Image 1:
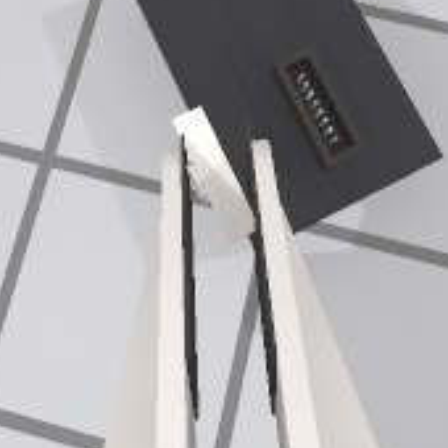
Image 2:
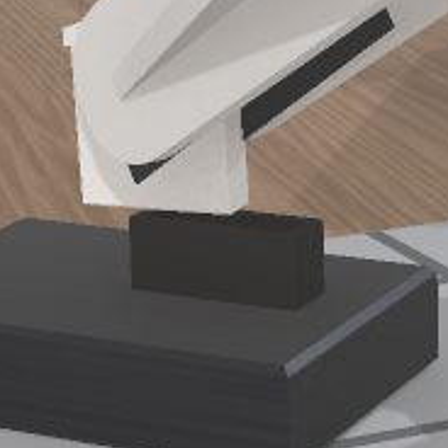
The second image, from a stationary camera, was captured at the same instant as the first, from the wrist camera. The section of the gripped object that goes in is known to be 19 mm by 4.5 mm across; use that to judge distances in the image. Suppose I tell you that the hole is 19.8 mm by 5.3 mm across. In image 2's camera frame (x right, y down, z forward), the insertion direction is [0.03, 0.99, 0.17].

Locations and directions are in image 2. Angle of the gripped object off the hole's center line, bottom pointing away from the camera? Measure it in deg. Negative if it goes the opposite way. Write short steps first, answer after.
If it were straight, the gripped object would be seen about 75° from end-on
It's seen about 75° from end-on
Its tail end leans 75 - 75 = 0°
Final answer: 0
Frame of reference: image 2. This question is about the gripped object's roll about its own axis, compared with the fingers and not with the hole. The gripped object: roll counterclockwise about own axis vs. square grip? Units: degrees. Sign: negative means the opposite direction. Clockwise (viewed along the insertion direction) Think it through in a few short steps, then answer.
Across its bottom, its midline runs from (93, 200) to (240, 210)
Square in the fingers, that would run from (113, 193) to (219, 218)
So it's rolled about 22° counterclockwise
Final answer: 22
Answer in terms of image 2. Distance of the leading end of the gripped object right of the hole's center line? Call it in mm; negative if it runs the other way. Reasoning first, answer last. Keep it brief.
Bottom at (165, 205), hole at (225, 218)
Gap along the axis ≈ 8.7 mm
Pushed straight in, it lands at (167, 279)
Its miss has a component of 59.3 px left
Scale that way ≈ 8.42 px/mm
Offset = 59.3 / 8.42 = 7.0 mm
Final answer: -7.0
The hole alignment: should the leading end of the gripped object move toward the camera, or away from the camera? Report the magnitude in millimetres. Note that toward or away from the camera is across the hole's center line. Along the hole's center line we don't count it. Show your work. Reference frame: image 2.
Image 2: bottom at (165, 205), hole at (225, 218)
Image 1: bottom at (218, 185), hole at (319, 105)
Let g be the gap along the axis, d the offset away from image 2's camera, and s the offset to the right in image 2
s ≈ -7.0 mm
In image 2 it looks 1.7 mm out along the axis: 0.96 g + 0.27 d = 1.7
In image 1 it looks -22.6 mm out along the axis: 0.21 g + 0.98 d + 0.06 s = -22.6
Solving: g = 8.7 mm, d = -24.5 mm
Final answer: away, 24.5 mm
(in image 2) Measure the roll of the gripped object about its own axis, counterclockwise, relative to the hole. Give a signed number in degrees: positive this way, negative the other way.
0
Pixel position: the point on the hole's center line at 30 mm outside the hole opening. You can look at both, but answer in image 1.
(344, 73)
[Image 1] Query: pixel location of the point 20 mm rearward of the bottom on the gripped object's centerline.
(214, 172)
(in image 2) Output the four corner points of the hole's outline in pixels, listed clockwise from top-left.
(145, 215), (165, 205), (306, 221), (287, 232)
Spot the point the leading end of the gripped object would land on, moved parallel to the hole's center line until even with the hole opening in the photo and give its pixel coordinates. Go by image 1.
(218, 188)
